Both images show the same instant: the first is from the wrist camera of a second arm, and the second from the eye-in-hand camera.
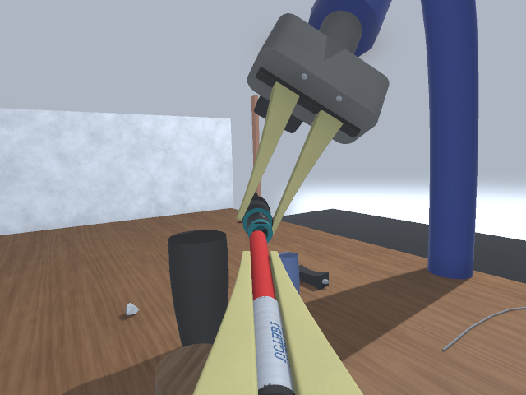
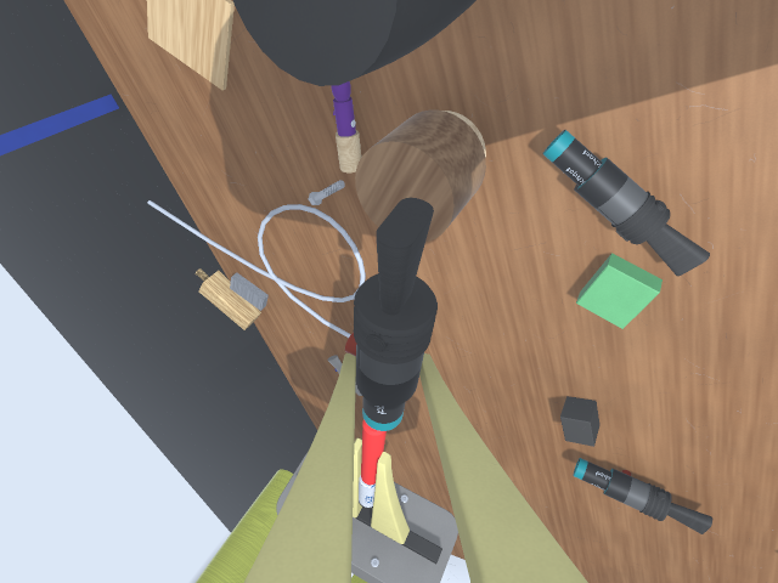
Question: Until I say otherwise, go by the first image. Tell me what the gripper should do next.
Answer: Tilt the held part's tail end 3.8° towards the camera, pivoting on its leading end. Shift the held part 2 mm left and 2 mm towards the camera. Then push it straight on.
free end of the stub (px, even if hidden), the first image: (257, 237)
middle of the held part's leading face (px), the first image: (260, 233)
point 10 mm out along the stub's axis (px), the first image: (257, 231)
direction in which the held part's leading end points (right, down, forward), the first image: [0.08, 0.19, -0.98]
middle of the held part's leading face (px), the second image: (382, 412)
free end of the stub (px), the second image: (375, 422)
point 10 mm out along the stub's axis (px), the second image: (376, 412)
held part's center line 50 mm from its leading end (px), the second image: (391, 335)
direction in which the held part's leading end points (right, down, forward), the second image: [-0.07, 0.66, 0.75]
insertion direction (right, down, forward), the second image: [-0.06, 0.60, 0.80]
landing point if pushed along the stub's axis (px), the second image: (381, 422)
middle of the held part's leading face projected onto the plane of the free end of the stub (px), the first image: (261, 239)
